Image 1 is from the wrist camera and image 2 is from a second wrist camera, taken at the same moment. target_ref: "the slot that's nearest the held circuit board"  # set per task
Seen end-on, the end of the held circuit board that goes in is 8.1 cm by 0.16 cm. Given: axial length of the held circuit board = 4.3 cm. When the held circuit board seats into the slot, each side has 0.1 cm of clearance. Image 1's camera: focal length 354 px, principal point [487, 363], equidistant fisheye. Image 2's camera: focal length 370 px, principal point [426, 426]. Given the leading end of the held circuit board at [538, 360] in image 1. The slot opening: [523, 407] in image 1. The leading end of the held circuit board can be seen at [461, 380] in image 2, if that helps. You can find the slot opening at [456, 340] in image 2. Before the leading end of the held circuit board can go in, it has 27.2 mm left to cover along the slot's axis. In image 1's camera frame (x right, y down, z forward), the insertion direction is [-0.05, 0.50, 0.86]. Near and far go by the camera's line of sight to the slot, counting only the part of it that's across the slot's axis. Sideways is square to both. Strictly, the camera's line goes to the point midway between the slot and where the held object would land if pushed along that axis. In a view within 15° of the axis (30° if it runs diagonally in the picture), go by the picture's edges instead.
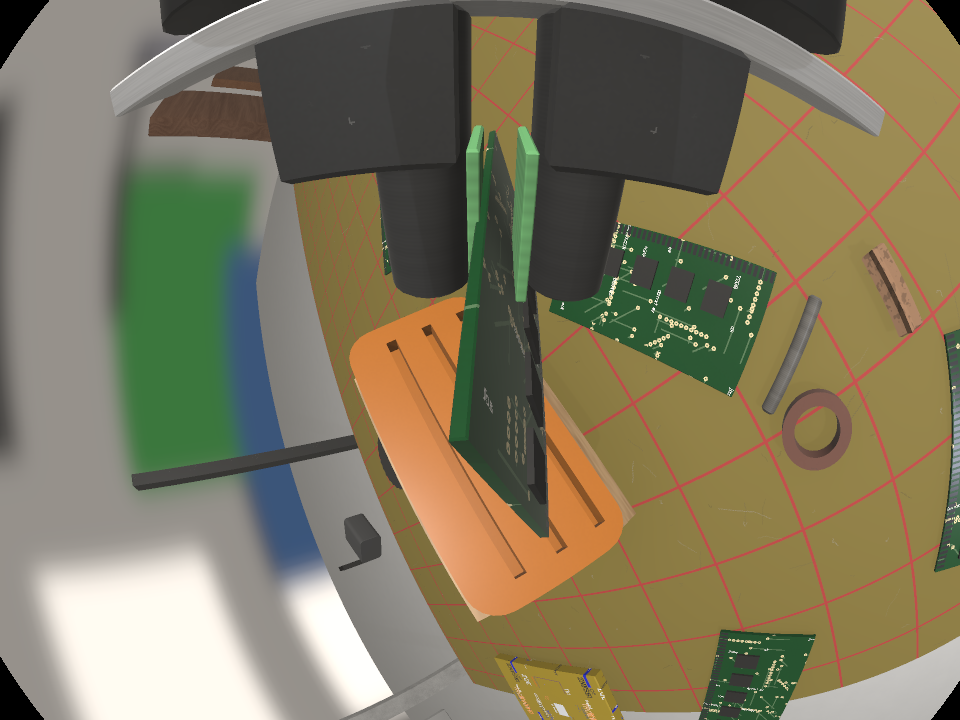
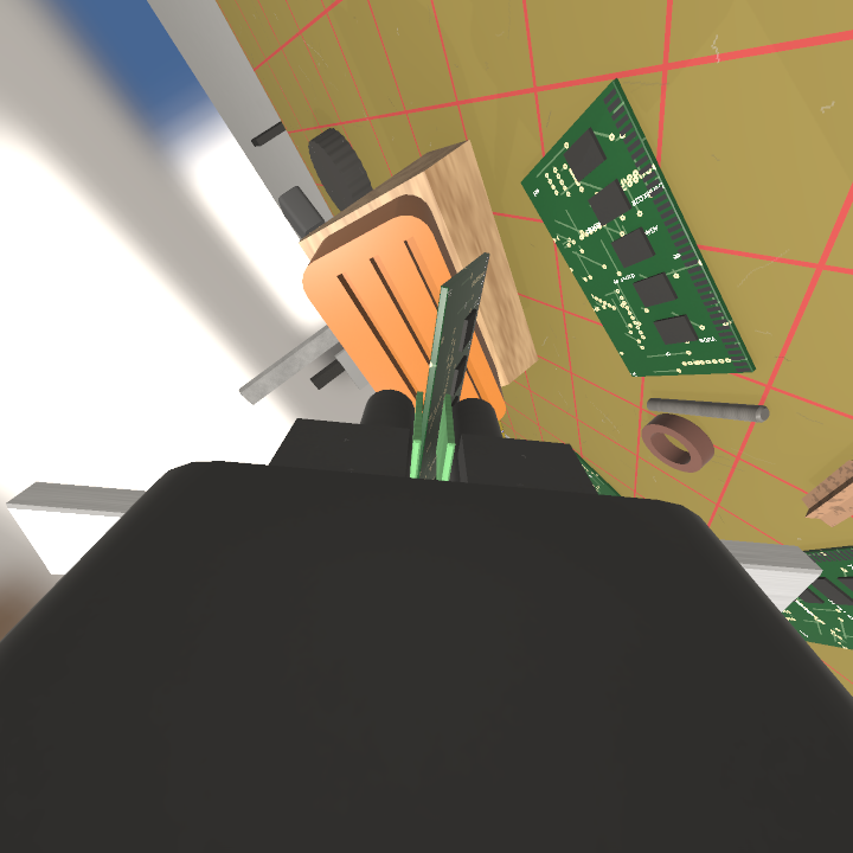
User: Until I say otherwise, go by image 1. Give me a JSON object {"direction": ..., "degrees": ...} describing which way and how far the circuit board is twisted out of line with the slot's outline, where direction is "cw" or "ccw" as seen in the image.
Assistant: {"direction": "cw", "degrees": 31.3}
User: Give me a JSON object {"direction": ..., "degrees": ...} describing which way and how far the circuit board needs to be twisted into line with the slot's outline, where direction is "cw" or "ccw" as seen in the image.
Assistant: {"direction": "ccw", "degrees": 31.3}
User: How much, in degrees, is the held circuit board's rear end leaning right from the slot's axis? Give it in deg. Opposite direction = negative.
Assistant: -21.3
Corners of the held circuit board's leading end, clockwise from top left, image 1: [528, 263], [533, 262], [549, 527], [540, 528]
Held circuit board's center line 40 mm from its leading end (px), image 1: [489, 209]
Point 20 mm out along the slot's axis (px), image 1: [534, 377]
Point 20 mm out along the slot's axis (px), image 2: [460, 369]
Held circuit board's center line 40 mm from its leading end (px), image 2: [423, 447]
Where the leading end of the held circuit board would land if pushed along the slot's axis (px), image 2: [456, 339]
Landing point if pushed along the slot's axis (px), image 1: [523, 406]
